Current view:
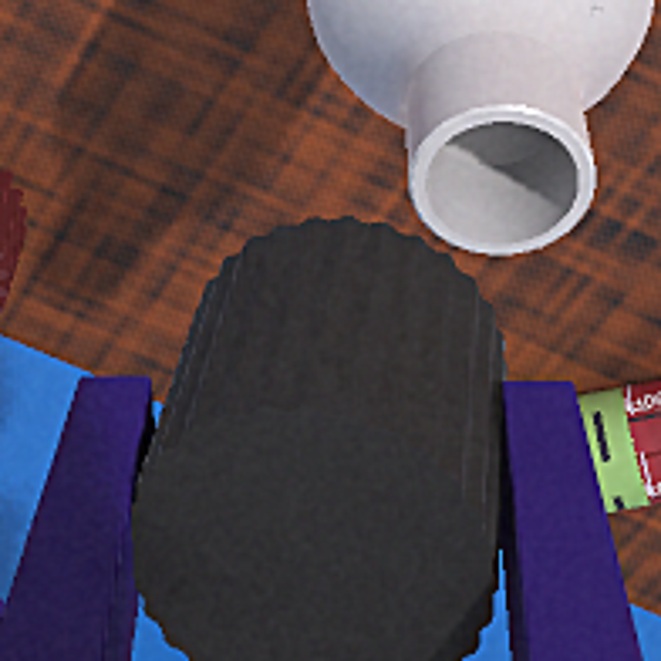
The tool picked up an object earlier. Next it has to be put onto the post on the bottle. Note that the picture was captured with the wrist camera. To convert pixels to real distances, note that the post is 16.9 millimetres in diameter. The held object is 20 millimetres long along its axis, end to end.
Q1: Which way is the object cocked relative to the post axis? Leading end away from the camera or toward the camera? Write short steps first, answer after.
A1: Leading end at [348, 354]
10 mm back along its center line: [329, 452]
If it were straight, that would be at [345, 466]
The difference has a component of 13.5 px toward the camera
At about 10.46 px/mm, that's 13.5 / 10.46 = 1.3 mm
Its back end leans asin(1.3 / 10) = 7° that way, so its leading end points away from the camera
So: Away
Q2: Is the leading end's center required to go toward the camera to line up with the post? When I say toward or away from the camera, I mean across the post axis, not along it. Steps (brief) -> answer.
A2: Leading end at [348, 354], post at [502, 184]
Gap along the axis ≈ 21.8 mm
Pushed straight on, it lands at [352, 162]
Its miss has a component of 27.4 px toward the camera
Scale that way ≈ 8.95 px/mm
Offset = 27.4 / 8.95 = 3.1 mm
So: No
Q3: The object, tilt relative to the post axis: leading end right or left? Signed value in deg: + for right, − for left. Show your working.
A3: Leading end at [348, 354]
10 mm back along its center line: [329, 452]
If it were straight, that would be at [345, 466]
The difference has a component of 14.9 px left
At about 14.27 px/mm, that's 14.9 / 14.27 = 1.0 mm
Its back end leans asin(1.0 / 10) = 6° that way, so its leading end points right
So: 6
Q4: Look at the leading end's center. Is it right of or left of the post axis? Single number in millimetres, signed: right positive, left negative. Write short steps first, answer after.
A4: Leading end at [348, 354], post at [502, 184]
Gap along the axis ≈ 21.8 mm
Pushed straight on, it lands at [352, 162]
Its miss has a component of 148.4 px left
Scale that way ≈ 11.16 px/mm
Offset = 148.4 / 11.16 = 13.3 mm
So: -13.3
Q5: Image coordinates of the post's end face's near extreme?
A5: [500, 107]
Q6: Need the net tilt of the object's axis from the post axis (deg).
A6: 10°
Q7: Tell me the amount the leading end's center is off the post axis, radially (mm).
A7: 13.6 mm
